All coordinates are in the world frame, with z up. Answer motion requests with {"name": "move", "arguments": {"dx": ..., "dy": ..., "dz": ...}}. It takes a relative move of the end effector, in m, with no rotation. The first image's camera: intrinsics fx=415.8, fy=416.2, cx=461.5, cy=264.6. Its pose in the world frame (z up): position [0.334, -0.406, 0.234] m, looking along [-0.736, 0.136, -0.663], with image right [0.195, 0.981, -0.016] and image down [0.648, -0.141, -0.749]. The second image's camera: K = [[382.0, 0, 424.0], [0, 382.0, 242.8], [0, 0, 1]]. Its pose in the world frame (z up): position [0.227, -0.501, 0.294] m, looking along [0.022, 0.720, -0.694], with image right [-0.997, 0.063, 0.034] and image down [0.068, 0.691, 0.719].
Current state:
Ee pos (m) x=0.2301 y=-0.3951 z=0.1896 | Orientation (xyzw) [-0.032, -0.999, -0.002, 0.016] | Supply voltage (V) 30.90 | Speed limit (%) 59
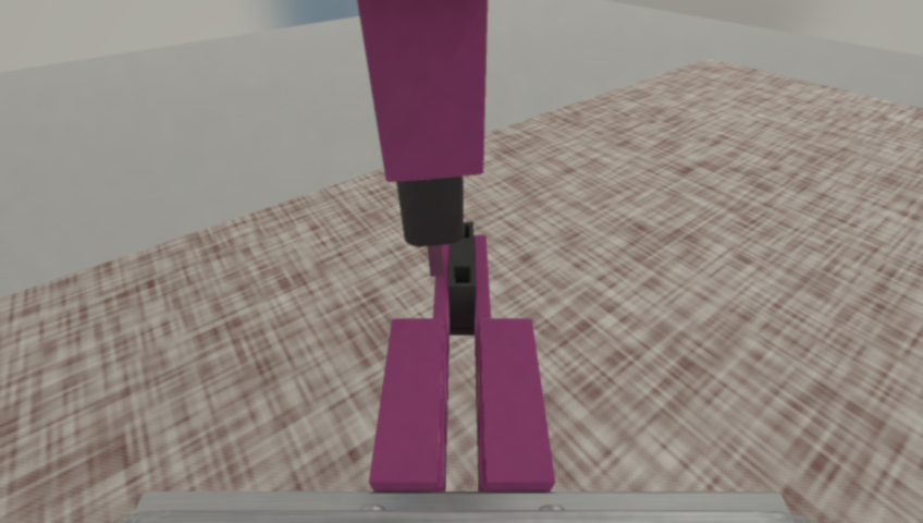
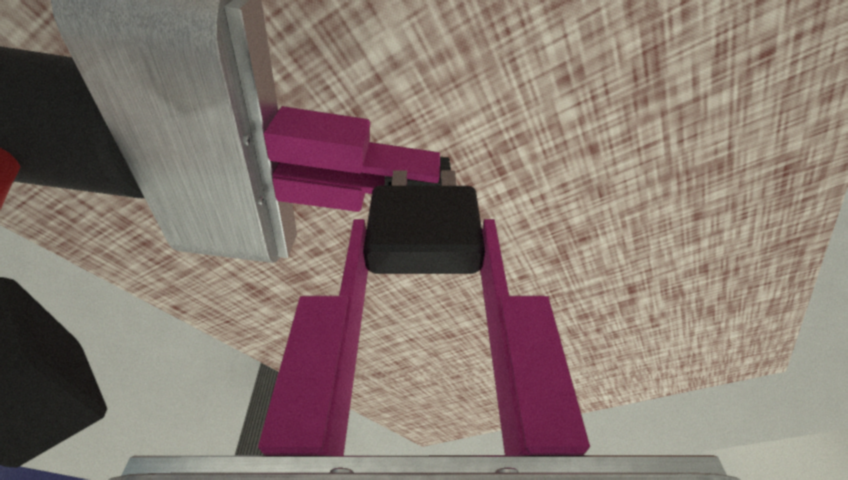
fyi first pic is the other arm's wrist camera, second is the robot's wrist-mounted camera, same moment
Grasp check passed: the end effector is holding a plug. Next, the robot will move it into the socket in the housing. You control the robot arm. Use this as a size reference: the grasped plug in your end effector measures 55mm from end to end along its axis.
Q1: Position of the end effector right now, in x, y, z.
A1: x=0.2301 y=-0.3951 z=0.1896

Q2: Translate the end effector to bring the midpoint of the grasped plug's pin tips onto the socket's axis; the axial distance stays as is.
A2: {"name": "move", "arguments": {"dx": 0.0033, "dy": 0.0089, "dz": -0.0001}}

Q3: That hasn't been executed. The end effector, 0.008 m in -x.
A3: {"name": "move", "arguments": {"dx": -0.0080, "dy": 0.0000, "dz": 0.0000}}
